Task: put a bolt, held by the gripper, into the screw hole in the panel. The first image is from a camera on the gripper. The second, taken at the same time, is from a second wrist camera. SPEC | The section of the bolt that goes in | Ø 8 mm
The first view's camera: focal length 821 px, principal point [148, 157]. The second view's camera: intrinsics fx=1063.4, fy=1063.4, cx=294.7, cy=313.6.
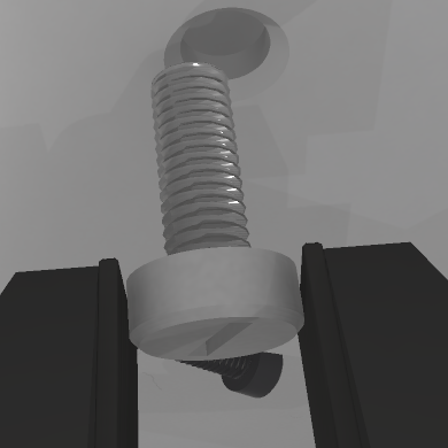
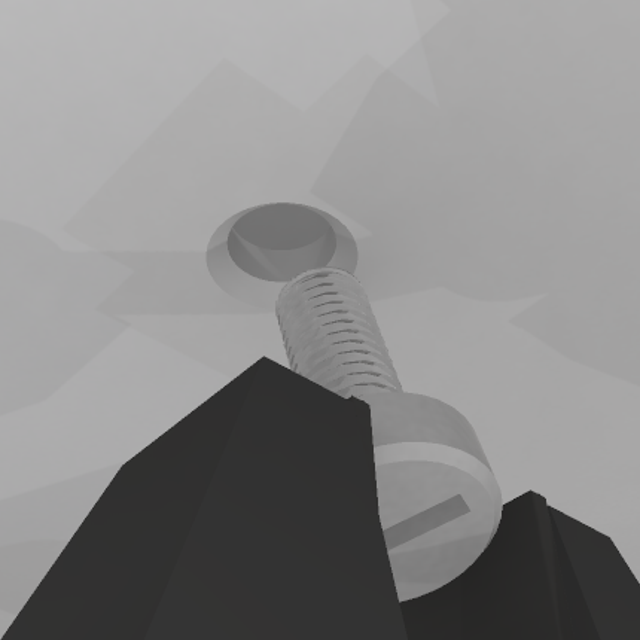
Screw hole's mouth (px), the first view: [226, 57]
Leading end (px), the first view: [188, 82]
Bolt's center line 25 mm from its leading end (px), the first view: [215, 323]
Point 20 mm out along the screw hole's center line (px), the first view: [245, 210]
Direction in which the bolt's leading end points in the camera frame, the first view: [-0.07, -0.88, 0.46]
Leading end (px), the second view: [320, 302]
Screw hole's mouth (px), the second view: [282, 258]
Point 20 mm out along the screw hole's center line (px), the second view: [284, 455]
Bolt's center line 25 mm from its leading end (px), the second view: [388, 519]
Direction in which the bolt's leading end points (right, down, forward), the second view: [-0.16, -0.58, 0.80]
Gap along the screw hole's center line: 3 mm
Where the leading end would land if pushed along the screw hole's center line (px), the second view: [319, 278]
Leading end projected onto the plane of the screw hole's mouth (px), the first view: [187, 63]
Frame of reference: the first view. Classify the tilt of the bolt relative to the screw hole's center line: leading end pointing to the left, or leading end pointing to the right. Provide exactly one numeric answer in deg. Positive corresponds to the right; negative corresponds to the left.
-1
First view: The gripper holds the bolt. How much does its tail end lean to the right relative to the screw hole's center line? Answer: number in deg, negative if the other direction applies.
1
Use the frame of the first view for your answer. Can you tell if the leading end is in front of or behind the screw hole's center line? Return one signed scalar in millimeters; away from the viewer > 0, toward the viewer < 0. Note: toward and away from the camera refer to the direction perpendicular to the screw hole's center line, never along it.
0
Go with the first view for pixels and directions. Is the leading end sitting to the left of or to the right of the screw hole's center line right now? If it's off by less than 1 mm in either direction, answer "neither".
Left
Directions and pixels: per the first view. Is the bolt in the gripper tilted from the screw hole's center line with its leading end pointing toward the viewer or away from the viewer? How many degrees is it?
Toward, 15°
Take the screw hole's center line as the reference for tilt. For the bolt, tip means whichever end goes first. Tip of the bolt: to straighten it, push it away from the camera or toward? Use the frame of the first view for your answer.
Away
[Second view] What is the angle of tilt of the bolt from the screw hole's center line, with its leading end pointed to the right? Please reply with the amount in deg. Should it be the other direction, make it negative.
-9
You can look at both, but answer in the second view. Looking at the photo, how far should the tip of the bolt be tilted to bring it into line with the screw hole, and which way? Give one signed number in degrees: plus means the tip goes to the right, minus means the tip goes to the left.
9°
